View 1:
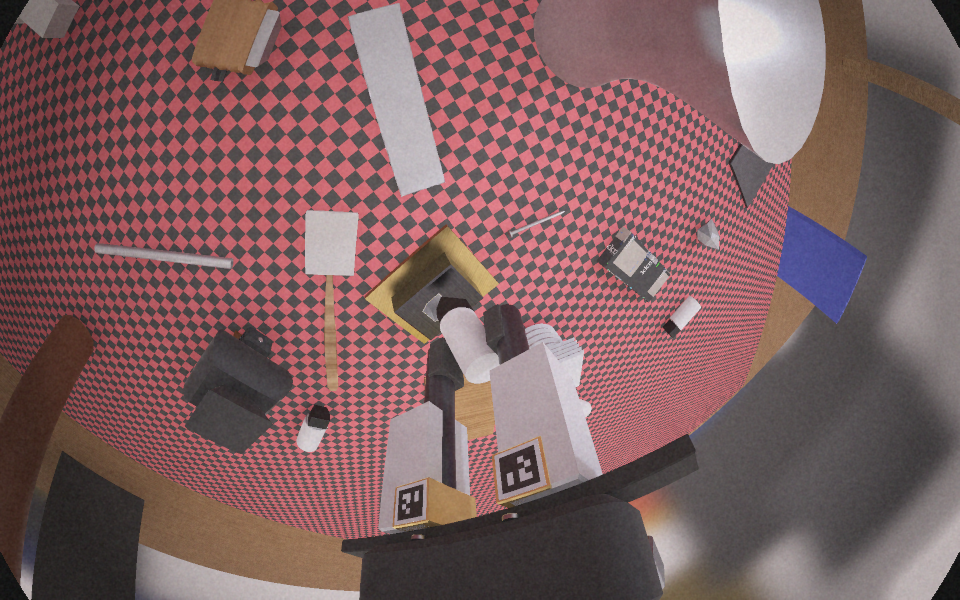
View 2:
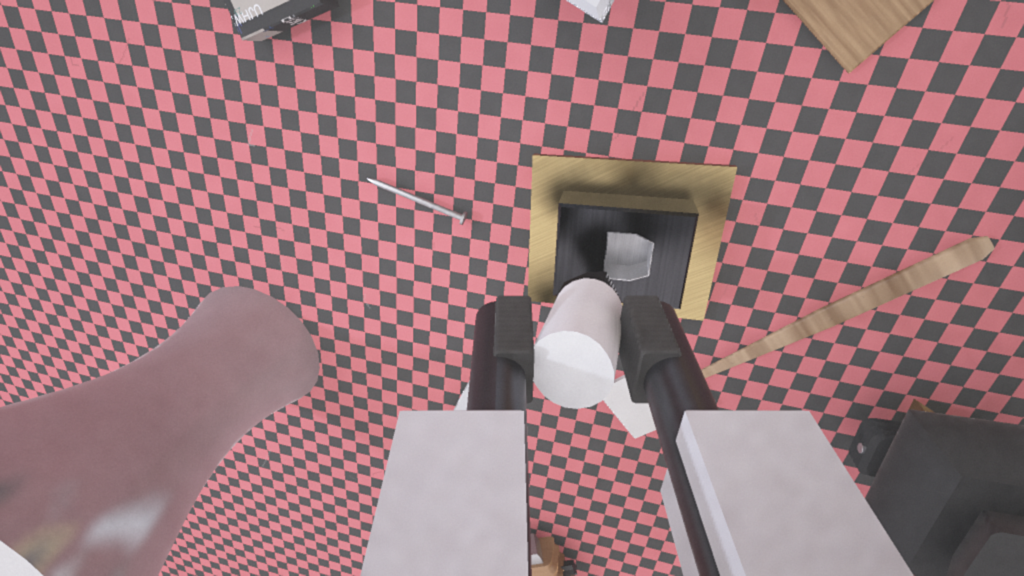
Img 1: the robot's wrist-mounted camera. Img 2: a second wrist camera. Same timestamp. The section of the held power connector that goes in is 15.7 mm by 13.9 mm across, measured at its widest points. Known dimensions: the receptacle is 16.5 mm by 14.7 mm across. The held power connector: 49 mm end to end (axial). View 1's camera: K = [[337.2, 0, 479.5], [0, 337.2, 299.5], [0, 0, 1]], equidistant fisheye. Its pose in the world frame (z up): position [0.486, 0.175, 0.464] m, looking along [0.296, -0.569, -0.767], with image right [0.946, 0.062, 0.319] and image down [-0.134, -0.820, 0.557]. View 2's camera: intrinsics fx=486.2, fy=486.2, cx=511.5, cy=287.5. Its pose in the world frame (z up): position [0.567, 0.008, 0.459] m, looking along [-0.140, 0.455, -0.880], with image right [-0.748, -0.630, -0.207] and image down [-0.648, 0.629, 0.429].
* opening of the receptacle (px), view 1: (438, 308)
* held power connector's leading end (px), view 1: (449, 307)
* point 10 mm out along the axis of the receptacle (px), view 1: (441, 318)
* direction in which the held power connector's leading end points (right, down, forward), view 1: [-0.41, -0.56, 0.72]
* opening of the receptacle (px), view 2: (628, 257)
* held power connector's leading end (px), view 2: (594, 294)
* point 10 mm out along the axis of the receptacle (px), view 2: (628, 269)
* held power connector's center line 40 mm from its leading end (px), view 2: (576, 353)
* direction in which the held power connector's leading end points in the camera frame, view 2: [0.26, -0.35, 0.90]
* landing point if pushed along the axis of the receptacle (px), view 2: (596, 274)
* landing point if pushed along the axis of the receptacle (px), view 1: (442, 292)

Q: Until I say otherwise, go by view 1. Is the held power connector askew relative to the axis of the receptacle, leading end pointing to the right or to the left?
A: left

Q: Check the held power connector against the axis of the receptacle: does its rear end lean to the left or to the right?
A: right

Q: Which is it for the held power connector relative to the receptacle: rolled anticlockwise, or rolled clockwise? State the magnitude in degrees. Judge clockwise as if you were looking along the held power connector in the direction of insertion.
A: anticlockwise, 32 deg

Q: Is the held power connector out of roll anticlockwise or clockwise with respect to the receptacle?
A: anticlockwise

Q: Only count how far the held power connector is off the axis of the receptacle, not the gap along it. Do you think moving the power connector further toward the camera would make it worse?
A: Yes

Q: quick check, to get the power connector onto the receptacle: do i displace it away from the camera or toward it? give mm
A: away from the camera, 10.4 mm

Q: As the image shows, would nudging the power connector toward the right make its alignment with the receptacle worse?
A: Yes

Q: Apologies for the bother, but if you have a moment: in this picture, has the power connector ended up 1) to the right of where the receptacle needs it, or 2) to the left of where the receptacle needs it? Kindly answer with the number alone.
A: 1
